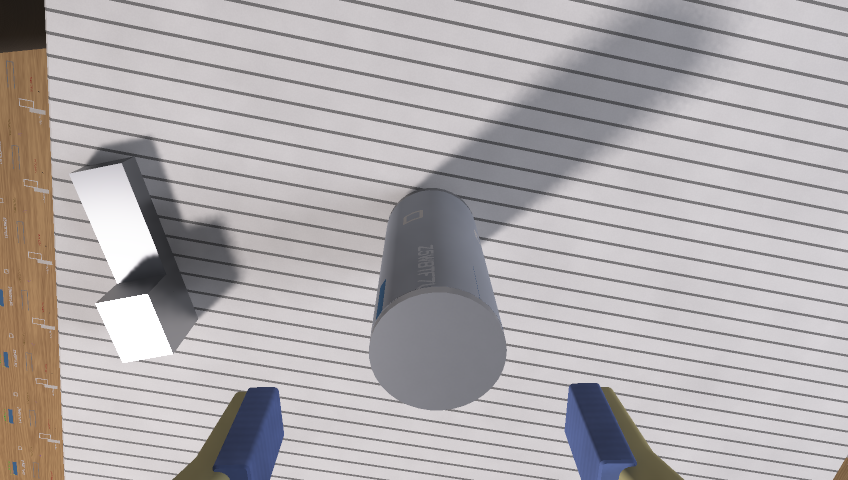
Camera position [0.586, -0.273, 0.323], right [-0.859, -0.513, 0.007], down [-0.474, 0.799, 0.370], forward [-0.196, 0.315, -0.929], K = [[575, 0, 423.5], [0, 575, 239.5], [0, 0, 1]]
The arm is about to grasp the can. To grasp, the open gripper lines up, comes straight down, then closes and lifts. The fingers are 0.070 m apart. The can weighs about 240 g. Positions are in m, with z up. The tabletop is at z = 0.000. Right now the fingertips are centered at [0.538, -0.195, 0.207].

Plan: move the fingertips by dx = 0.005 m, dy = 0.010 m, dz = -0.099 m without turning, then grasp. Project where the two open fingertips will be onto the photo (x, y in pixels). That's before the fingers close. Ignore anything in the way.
[315, 267] and [485, 264]

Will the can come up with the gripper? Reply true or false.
false

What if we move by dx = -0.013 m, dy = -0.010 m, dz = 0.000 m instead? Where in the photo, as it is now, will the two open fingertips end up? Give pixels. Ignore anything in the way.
[349, 404] and [635, 400]
